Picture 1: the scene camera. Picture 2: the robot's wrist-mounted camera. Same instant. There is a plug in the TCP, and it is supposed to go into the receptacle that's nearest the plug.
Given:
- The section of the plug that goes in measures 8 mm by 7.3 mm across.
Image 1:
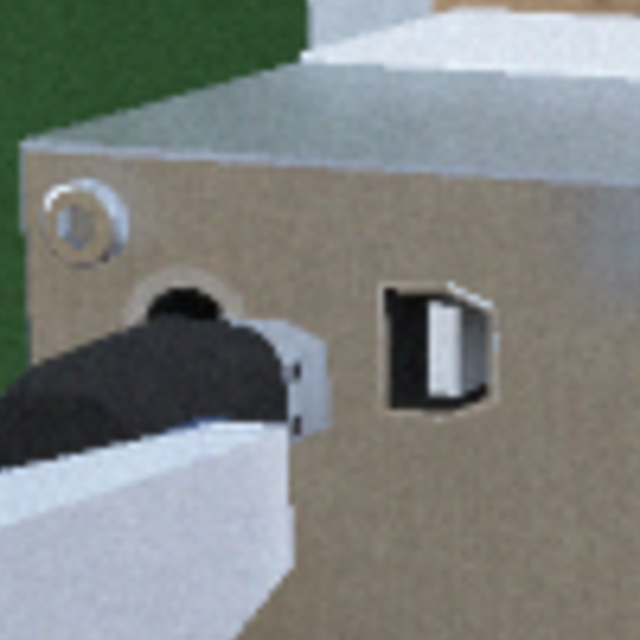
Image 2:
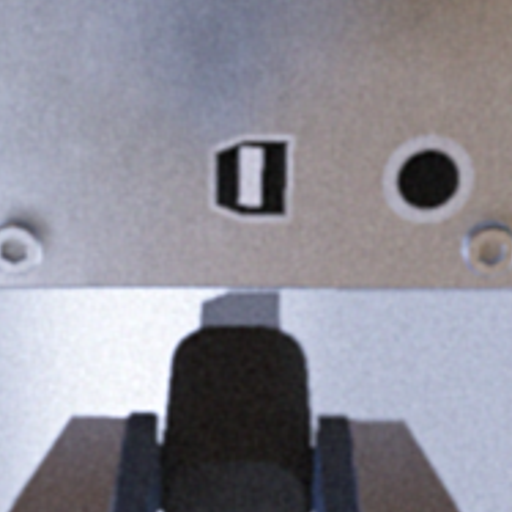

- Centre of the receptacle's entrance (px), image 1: (438, 352)
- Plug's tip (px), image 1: (277, 380)
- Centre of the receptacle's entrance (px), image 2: (250, 178)
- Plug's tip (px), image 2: (239, 328)
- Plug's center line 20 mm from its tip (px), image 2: (237, 431)
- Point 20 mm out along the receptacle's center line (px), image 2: (258, 247)
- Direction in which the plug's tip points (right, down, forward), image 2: [0.01, -0.49, 0.87]
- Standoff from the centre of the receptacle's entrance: 31.4 mm
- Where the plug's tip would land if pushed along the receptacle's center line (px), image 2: (231, 209)
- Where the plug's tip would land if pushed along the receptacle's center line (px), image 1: (464, 304)
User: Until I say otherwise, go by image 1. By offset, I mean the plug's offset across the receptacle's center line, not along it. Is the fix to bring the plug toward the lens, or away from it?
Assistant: Away from the lens, 3.4 mm.
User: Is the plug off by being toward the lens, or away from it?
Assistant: Toward the lens, 3.4 mm.
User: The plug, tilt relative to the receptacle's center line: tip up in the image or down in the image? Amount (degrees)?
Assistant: 1 deg up
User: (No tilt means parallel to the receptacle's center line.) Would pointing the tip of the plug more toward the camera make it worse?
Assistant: No
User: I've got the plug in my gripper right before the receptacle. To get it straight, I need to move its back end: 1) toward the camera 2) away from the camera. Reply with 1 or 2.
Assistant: 2
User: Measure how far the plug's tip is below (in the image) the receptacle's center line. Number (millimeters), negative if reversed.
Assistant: -2.4
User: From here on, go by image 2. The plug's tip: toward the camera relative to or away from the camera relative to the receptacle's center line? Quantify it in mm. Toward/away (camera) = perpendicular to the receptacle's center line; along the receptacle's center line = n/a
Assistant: 3.3 mm away
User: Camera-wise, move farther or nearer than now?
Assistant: Nearer
